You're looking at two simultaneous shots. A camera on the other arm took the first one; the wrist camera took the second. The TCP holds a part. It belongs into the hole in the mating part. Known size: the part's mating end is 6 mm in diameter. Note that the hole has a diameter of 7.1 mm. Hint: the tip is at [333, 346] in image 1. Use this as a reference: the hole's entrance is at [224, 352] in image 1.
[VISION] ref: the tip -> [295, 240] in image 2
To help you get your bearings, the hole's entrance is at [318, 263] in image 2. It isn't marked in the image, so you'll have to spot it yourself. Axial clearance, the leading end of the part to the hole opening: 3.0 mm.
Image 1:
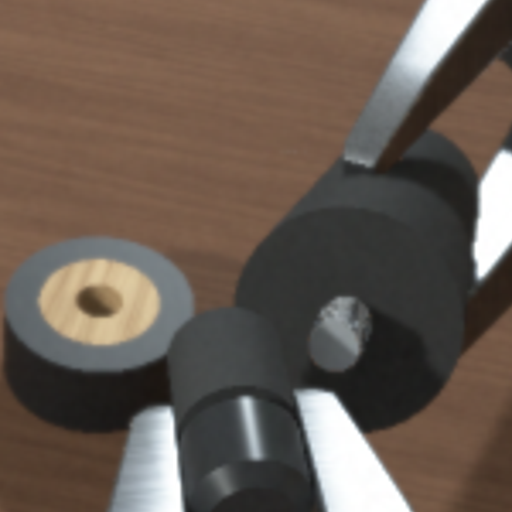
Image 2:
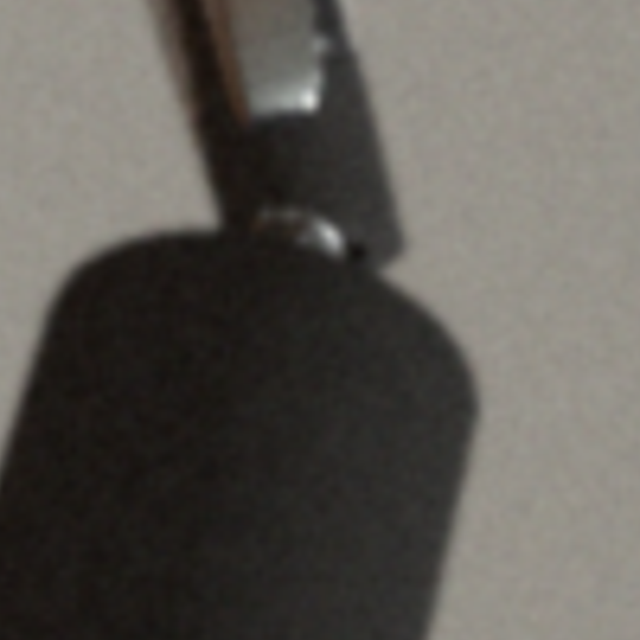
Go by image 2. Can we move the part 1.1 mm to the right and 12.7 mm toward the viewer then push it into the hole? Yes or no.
No. That move goes the wrong way. Tilt the part's rear end 21° to the right and 22° away from the viewer, pivoting on its tip. Move the part 1.1 mm to the right and 12.7 mm away from the viewer. Then push it straight in.
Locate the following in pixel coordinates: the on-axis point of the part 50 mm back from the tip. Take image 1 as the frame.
[380, 250]
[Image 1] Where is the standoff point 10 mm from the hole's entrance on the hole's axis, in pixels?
[213, 293]
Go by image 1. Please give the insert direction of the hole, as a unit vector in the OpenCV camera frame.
[0.11, 0.50, -0.86]
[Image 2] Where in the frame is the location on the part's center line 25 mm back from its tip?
[208, 560]
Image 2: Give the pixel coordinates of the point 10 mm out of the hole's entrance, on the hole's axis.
[350, 400]
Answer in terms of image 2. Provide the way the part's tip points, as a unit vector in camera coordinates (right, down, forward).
[0.26, -0.75, 0.61]
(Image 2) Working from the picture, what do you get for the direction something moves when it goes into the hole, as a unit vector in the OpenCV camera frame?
[-0.17, -0.91, 0.37]
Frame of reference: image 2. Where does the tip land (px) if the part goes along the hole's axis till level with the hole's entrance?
[286, 197]
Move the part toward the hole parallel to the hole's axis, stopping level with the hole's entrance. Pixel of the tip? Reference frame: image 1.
[338, 364]
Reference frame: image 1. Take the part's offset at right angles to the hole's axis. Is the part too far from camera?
Yes
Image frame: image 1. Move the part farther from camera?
No
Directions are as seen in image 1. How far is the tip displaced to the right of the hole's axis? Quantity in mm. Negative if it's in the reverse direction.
11.7
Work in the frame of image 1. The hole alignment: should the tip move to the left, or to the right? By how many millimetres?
left, 11.7 mm
